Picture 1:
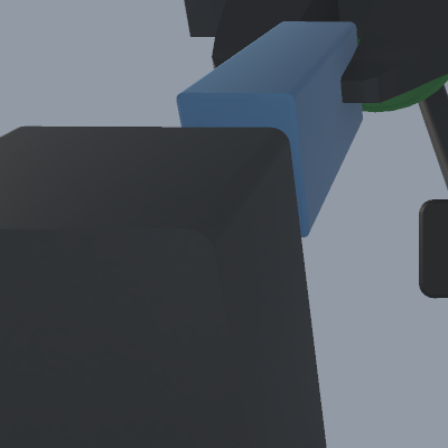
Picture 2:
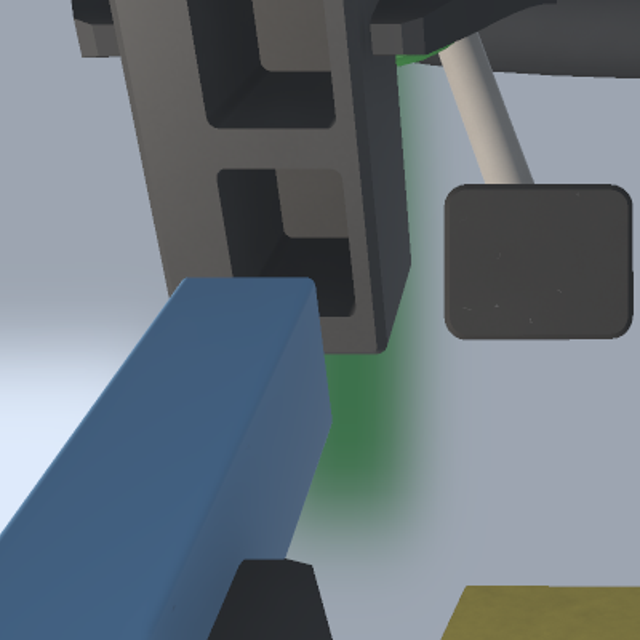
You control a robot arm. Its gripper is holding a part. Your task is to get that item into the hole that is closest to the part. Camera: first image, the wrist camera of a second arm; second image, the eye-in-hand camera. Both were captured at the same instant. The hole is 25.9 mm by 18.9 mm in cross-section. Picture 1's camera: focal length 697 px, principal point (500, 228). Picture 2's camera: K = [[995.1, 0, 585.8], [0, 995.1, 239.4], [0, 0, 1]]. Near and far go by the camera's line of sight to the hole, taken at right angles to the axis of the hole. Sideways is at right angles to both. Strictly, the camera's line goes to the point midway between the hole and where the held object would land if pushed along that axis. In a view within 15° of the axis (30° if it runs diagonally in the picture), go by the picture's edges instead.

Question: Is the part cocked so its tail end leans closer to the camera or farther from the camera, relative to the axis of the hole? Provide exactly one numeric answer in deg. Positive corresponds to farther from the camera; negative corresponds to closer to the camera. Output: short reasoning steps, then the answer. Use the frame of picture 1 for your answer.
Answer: Leading end at (244, 170)
50 mm back along its center line: (309, 90)
If it were straight, that would be at (309, 90)
The difference has a component of 0.0 px farther from the camera
At about 4.17 px/mm, that's 0.0 / 4.17 = 0.0 mm
Its tail end leans asin(0.0 / 50) = 0° that way
Answer: 0

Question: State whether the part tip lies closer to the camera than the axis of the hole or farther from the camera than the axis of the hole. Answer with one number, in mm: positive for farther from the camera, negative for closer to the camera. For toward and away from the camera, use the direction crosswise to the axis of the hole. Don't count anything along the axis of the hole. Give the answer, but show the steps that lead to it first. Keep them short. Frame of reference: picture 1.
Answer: Picture 1: leading end at (244, 170), hole at (209, 268)
Picture 2: leading end at (260, 353), hole at (288, 245)
Let g be the gap along the axis, d the offset away from picture 1's camera, and s the offset to the right in picture 1
s ≈ -4.3 mm
In picture 1 it looks 16.1 mm out along the axis: 0.57 g - 0.82 d - 0.03 s = 16.1
In picture 2 it looks 3.8 mm across the axis (right is positive): -0.94 d + 0.33 s = 3.8
Solving: g = 20.0 mm, d = -5.6 mm
Answer: -5.6

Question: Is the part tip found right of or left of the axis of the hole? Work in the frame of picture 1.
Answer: left

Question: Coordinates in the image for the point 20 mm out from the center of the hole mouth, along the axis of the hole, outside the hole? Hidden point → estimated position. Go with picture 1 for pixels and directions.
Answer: (250, 209)

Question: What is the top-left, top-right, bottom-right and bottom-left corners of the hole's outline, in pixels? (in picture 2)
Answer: (214, 168), (341, 168), (357, 317), (239, 317)

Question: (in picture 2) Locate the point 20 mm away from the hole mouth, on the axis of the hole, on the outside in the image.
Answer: (252, 310)

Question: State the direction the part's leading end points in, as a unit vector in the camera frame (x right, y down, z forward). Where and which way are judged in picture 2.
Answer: [-0.02, -0.44, 0.90]

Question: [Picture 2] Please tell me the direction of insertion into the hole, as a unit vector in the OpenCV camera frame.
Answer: [-0.02, -0.44, 0.90]

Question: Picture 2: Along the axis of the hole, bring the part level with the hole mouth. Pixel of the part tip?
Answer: (294, 285)

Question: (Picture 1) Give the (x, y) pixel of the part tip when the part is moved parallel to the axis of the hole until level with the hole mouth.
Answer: (202, 223)

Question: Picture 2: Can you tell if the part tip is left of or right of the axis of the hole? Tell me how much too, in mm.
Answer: right, 3.7 mm

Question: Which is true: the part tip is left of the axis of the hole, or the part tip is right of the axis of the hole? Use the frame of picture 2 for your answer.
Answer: right
